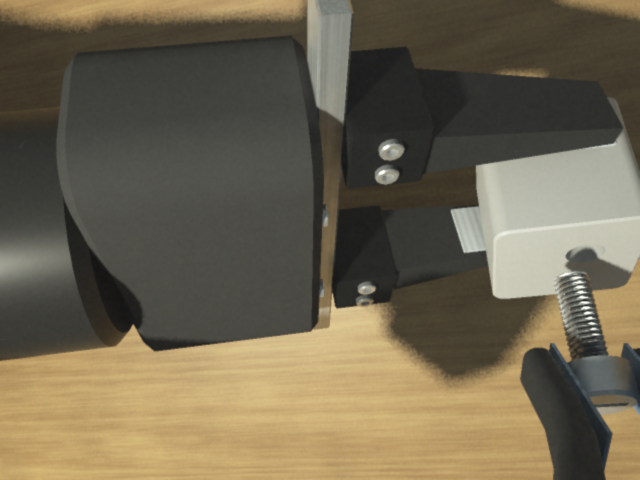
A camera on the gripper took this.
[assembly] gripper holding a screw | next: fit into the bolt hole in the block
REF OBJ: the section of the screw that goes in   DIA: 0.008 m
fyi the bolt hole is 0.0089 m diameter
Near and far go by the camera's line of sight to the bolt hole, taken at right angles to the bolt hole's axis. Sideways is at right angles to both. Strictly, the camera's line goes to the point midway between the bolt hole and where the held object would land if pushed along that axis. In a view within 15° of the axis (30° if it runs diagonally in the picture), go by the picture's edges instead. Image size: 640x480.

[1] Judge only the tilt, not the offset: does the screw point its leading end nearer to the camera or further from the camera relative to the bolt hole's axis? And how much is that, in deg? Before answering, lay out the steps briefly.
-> Leading end at (570, 278)
30 mm back along its center line: (601, 405)
If it were straight, that would be at (600, 407)
The difference has a component of 1.7 px nearer to the camera
At about 1.21 px/mm, that's 1.7 / 1.21 = 1.4 mm
Its rear end leans asin(1.4 / 30) = 3° that way, so its leading end points further from the camera
So: further, 3°
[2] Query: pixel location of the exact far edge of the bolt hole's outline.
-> (586, 261)
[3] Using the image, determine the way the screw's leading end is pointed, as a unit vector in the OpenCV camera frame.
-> [0.01, -0.84, 0.55]
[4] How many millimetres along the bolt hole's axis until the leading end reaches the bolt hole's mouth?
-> 6.0 mm
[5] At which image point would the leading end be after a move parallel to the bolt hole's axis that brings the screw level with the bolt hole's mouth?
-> (565, 255)
